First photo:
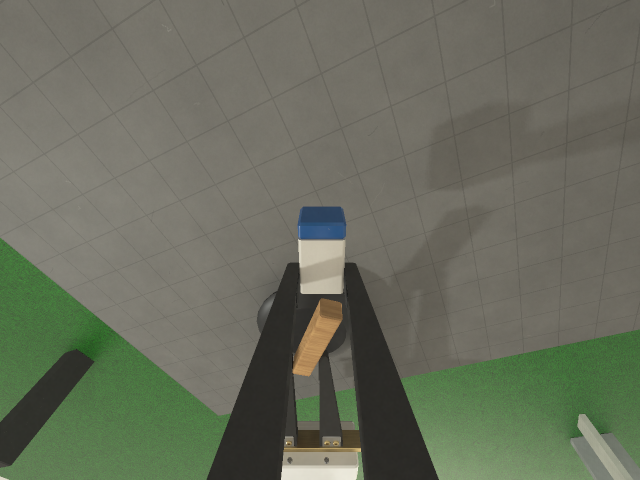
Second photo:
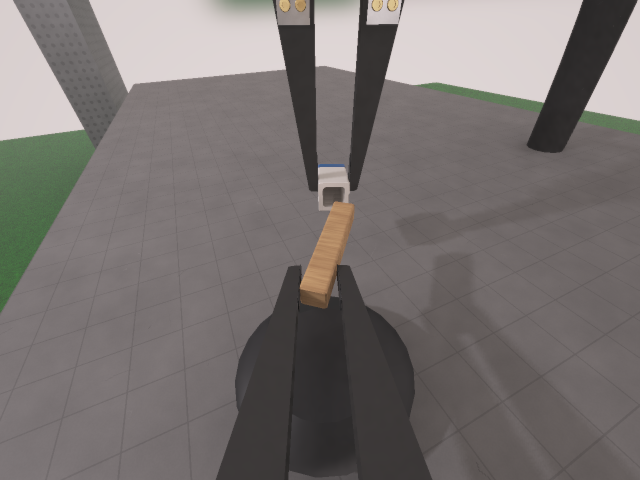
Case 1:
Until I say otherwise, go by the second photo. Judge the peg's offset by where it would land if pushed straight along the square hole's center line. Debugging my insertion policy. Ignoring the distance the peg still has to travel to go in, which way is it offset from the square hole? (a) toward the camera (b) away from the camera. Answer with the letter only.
b
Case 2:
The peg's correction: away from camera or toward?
Toward the camera.
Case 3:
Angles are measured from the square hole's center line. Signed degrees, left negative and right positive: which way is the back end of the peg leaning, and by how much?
-18°
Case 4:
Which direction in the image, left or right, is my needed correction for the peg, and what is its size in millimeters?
Left, 6.0 mm
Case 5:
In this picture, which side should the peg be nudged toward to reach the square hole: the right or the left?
It should be nudged toward the left.
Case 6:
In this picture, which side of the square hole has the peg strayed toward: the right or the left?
It has strayed toward the right.
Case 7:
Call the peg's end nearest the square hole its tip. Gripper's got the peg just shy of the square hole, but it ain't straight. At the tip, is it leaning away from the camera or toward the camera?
Toward
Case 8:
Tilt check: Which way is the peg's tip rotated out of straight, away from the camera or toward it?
The tip is rotated 7° toward the camera.
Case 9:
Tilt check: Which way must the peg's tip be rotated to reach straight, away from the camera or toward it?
The tip must be rotated 7° away from the camera.
